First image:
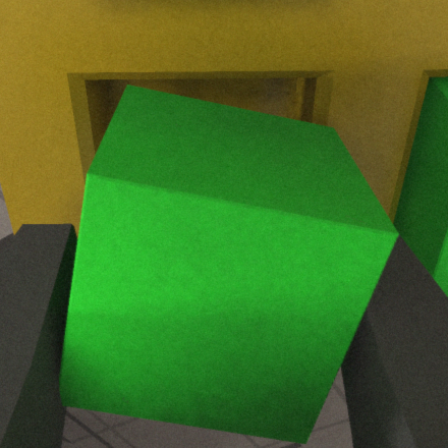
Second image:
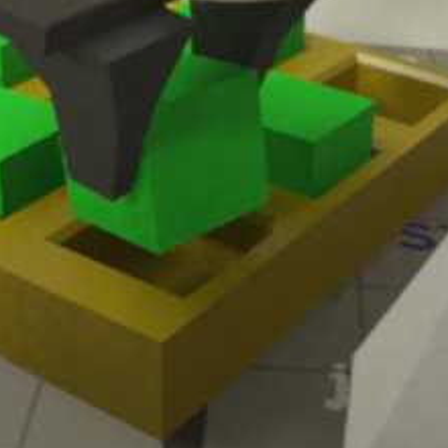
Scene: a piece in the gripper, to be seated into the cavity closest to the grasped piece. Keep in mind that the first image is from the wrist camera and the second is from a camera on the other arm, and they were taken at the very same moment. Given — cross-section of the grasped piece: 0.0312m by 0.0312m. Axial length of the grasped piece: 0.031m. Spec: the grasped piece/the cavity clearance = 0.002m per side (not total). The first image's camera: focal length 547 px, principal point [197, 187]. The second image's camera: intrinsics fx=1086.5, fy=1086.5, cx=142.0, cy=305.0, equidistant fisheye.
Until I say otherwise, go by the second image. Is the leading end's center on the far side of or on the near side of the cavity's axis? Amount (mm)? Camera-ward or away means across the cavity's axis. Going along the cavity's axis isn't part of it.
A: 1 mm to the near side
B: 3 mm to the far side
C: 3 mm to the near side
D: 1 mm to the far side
D

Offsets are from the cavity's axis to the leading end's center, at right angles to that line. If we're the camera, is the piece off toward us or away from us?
away from us

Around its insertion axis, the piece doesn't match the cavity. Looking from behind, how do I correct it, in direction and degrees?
Counter-clockwise by 12.7°

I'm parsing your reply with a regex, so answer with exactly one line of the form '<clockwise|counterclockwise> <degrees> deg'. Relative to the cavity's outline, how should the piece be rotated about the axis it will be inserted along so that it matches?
counterclockwise 12.7 deg

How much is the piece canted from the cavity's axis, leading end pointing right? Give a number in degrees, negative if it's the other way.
+6.8

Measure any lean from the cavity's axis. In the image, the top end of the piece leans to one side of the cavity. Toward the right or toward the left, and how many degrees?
Toward the left, 6.8°

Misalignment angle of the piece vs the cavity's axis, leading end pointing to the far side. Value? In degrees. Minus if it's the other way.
-5.2

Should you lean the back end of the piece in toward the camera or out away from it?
toward

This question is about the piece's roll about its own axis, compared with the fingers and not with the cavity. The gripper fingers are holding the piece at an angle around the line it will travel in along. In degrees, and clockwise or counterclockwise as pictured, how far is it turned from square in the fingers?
12.7 degrees, clockwise

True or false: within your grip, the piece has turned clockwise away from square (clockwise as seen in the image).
True
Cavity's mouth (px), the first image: [201, 182]
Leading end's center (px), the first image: [209, 197]
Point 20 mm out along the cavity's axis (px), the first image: [201, 264]
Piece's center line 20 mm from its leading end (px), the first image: [210, 270]
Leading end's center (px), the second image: [169, 209]
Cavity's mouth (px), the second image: [167, 230]
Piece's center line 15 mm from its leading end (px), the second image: [161, 147]
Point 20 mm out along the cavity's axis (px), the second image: [167, 150]
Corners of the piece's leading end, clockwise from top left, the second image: [72, 216], [178, 170], [269, 203], [159, 255]
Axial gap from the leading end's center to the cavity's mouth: 5 mm
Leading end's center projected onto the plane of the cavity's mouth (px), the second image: [169, 227]
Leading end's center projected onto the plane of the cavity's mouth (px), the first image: [208, 181]
